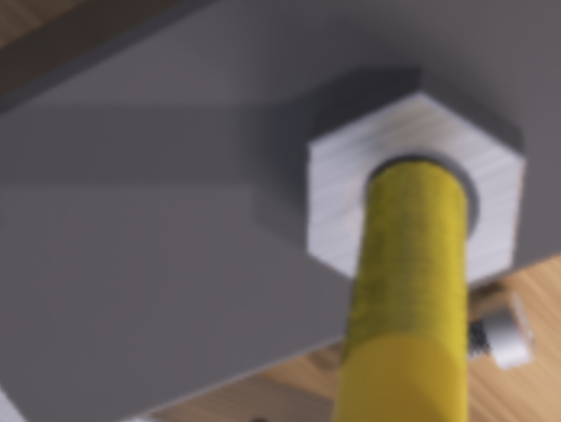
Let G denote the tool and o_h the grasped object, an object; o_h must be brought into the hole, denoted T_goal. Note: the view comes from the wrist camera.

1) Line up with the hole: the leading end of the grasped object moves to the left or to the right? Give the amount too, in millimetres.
0.5 mm left
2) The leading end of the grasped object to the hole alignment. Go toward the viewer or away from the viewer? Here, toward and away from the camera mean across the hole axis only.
away
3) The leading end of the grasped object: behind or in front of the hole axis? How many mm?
3.9 mm in front
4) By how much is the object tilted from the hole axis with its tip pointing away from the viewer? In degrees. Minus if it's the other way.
0
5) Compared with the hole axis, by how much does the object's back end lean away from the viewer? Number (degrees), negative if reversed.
0
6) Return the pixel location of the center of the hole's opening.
[410, 208]
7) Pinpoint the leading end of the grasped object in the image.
[415, 204]
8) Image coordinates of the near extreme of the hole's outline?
[414, 161]
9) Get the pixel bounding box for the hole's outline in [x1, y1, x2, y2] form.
[359, 161, 462, 253]
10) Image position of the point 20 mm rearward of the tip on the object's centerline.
[407, 315]
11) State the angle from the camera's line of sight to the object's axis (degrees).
27
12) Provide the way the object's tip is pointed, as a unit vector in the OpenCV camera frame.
[0.14, -0.51, 0.85]
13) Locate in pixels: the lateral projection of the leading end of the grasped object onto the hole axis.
[408, 239]
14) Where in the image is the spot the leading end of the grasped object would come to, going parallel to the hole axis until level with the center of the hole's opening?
[417, 175]
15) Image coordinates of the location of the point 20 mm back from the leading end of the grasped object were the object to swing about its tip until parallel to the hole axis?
[407, 315]
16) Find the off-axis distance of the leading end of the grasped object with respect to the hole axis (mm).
3.9
